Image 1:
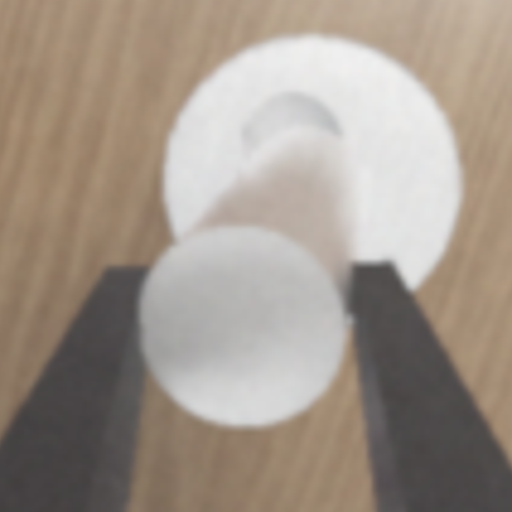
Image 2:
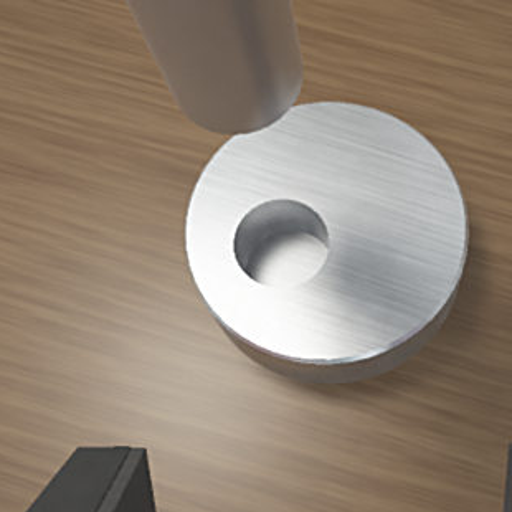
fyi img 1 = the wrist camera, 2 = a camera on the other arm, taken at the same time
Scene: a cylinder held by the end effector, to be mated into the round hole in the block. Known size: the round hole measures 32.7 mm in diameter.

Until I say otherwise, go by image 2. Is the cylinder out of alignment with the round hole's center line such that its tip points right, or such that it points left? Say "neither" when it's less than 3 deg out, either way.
neither
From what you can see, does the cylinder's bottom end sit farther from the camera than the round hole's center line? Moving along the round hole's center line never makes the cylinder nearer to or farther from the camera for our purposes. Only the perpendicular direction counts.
Yes
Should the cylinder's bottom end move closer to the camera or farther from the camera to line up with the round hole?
Closer
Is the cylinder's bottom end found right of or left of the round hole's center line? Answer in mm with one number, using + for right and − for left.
+2
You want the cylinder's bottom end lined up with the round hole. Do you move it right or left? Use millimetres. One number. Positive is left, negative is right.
+2
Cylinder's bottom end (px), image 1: (306, 191)
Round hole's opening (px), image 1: (292, 142)
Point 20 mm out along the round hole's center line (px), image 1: (289, 152)
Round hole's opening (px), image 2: (280, 243)
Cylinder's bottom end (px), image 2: (236, 73)
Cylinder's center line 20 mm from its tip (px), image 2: (217, 16)
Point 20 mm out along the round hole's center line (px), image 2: (272, 215)
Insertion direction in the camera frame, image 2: [0.01, 0.23, 0.97]
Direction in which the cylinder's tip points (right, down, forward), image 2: [0.01, 0.17, 0.98]
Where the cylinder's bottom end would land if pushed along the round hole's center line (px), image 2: (281, 223)
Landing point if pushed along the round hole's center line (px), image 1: (314, 142)
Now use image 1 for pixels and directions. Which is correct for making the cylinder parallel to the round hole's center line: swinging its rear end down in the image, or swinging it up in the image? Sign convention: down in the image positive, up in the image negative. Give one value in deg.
+0.2
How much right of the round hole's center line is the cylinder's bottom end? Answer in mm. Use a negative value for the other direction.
+7
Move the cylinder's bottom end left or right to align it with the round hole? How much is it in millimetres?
Left, 7 mm
